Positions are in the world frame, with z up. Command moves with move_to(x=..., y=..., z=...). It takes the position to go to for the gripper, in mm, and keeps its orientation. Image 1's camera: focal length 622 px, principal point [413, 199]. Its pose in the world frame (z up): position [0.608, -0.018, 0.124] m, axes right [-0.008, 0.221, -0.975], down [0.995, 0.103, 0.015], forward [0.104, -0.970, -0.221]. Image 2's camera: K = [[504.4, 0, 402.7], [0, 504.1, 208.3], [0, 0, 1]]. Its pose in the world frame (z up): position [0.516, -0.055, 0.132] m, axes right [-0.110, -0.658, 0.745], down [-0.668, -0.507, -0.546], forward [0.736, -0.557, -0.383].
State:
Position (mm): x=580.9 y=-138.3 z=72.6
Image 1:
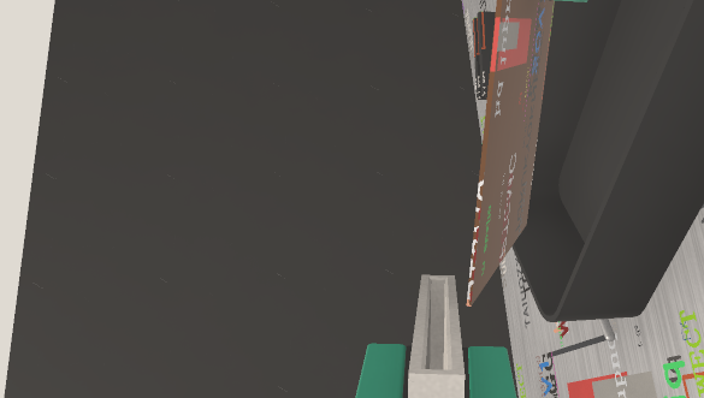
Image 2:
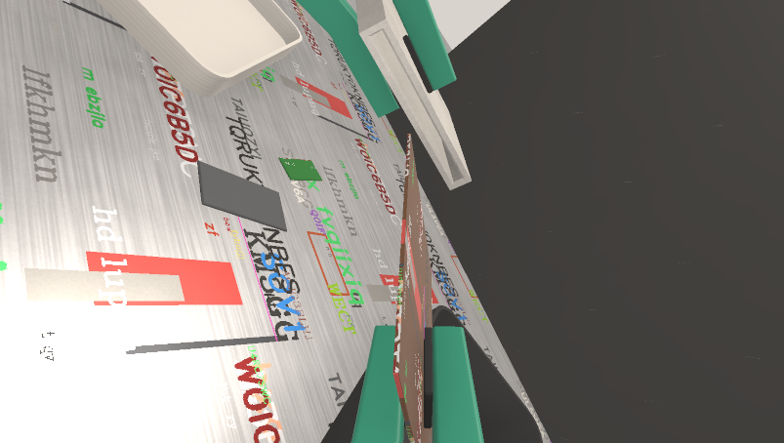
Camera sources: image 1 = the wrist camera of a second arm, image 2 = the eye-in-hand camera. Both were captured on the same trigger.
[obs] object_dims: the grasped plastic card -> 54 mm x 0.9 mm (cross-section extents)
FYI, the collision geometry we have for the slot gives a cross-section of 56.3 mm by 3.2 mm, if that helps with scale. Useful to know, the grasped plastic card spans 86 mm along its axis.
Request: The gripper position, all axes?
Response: x=580.9 y=-138.3 z=72.6

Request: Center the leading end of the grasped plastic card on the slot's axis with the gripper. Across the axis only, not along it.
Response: move_to(x=580.8, y=-114.7, z=94.0)
